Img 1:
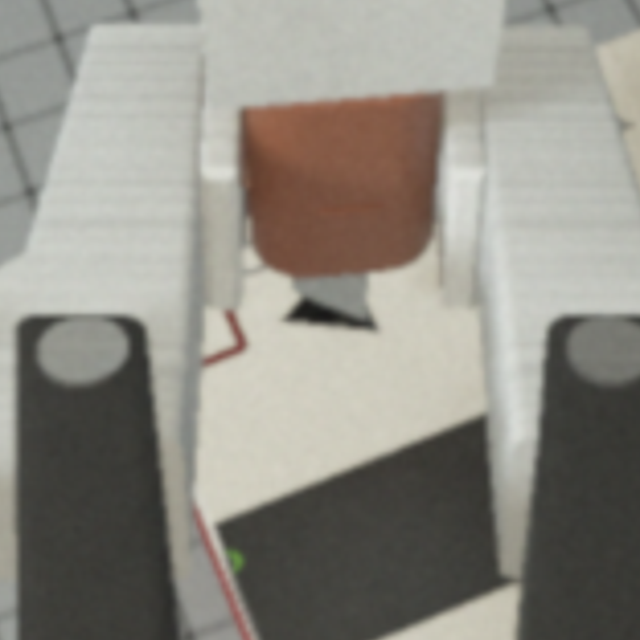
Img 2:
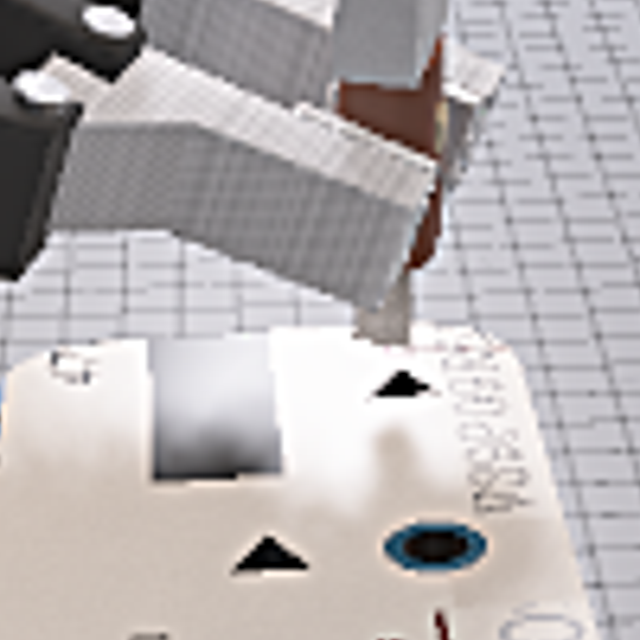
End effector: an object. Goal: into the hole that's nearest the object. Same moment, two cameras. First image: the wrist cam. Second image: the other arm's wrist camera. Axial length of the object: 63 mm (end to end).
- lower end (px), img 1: [338, 287]
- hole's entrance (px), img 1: [333, 300]
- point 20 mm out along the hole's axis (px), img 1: [320, 177]
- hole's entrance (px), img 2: [402, 386]
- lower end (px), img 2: [385, 337]
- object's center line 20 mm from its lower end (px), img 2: [390, 151]
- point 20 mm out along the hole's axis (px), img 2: [397, 197]
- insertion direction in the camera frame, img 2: [0.03, 0.85, 0.52]
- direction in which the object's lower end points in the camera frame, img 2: [-0.01, 0.81, 0.58]
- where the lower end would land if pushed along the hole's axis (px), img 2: [387, 387]
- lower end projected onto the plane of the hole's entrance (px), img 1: [341, 317]
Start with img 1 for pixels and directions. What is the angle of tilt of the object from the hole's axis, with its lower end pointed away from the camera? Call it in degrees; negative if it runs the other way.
-3.5
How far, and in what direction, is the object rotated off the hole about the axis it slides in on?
16.2 degrees clockwise
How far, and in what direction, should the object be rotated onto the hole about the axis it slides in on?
16.2 degrees counterclockwise
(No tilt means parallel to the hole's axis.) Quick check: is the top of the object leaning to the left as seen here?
No.
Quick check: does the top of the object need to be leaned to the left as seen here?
Yes.
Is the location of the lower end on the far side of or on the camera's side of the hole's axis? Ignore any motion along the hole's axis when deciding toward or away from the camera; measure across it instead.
camera's side
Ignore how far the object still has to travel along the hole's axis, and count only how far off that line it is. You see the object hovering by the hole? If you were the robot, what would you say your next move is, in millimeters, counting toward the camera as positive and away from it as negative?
-1.5 mm
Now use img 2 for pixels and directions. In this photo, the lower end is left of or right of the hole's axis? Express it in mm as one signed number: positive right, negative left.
-1.5
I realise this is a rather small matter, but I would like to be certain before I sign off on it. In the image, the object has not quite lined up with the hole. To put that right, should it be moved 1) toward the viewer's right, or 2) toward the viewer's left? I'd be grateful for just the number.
1
